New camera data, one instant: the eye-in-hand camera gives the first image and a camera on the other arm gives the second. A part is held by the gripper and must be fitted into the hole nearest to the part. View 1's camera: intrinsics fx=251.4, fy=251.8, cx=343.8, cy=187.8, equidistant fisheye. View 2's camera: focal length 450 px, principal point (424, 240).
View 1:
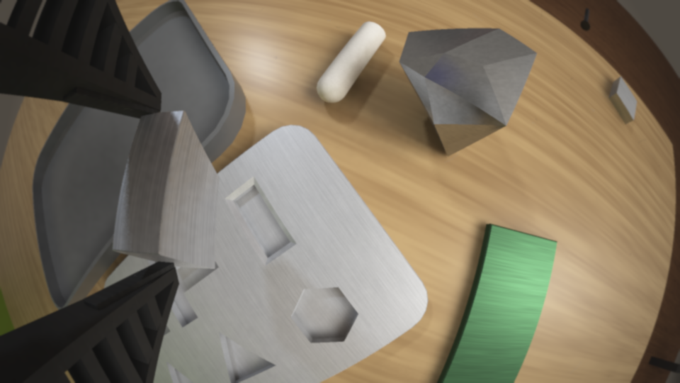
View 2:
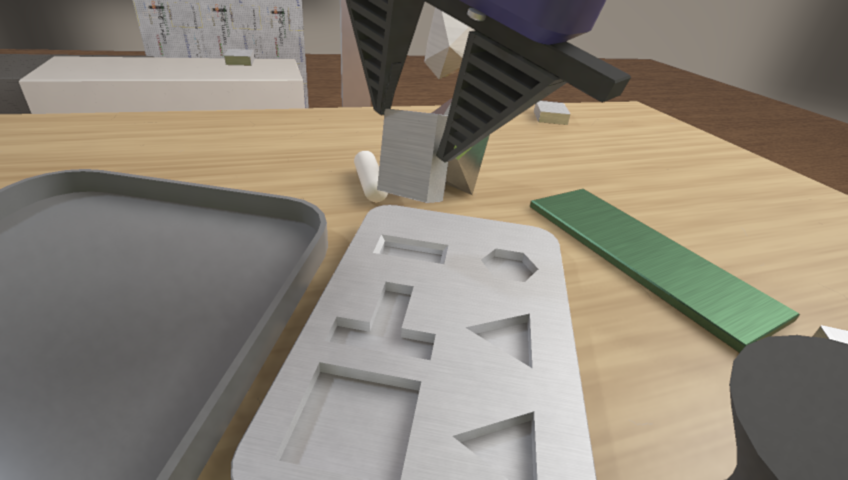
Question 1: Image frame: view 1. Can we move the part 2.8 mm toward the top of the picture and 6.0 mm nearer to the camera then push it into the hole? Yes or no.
No. Tilt the part's tail end 12° toward the bottom of the picture and 14° further from the camera, pivoting on its leading end. Twist it 32° anticlockwise, as seen from its tail end. Then make that move, and push it straight in.

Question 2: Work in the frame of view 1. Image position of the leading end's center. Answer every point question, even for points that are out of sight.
(199, 221)

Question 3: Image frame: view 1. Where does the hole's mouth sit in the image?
(258, 220)

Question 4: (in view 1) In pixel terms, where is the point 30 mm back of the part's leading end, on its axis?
(147, 177)

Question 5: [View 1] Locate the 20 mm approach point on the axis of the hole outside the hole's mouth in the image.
(233, 216)

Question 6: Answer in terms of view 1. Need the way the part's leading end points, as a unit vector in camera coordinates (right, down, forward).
[-0.22, 0.36, 0.91]

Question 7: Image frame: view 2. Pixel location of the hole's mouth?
(411, 248)

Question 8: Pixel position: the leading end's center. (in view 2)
(409, 195)

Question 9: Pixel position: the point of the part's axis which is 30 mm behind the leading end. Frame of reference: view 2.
(418, 115)

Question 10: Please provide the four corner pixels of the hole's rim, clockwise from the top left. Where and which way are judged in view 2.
(384, 237), (443, 246), (440, 260), (378, 250)

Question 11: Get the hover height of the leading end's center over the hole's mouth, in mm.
28.7 mm

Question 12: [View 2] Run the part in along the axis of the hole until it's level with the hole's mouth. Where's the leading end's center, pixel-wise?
(404, 256)

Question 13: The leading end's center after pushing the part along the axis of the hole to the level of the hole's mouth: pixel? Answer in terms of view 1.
(243, 226)

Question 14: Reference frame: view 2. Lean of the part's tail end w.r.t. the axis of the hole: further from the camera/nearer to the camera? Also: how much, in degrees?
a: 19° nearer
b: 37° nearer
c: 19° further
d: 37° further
c

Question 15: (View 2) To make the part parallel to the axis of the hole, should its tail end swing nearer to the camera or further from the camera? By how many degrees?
nearer, 19°
